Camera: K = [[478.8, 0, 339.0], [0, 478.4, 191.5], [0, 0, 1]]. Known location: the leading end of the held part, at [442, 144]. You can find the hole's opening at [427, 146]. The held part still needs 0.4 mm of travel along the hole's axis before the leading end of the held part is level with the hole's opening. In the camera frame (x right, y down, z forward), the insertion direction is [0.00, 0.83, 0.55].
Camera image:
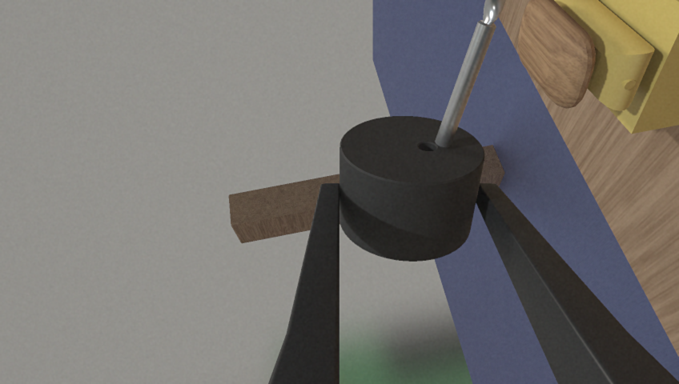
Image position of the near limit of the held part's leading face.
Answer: [442, 148]
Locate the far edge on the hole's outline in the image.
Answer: [428, 142]
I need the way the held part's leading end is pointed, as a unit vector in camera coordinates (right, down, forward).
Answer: [-0.20, 0.81, 0.55]
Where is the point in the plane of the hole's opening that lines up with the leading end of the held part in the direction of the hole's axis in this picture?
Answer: [442, 146]
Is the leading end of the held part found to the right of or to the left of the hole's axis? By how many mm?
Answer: right, 2.7 mm
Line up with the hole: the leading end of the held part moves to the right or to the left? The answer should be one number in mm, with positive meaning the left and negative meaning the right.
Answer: 2.7
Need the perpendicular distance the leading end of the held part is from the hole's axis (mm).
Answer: 2.8 mm
